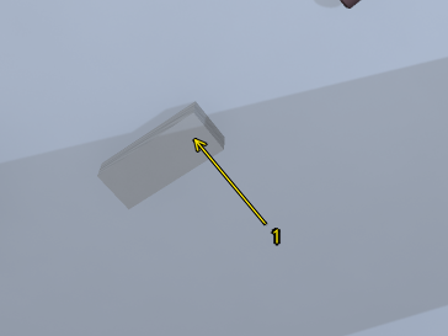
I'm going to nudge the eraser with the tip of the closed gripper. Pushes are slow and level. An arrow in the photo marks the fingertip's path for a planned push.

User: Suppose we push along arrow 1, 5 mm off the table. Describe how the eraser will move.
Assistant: It slides, and turns counterclockwise by about 25° (seen from above).
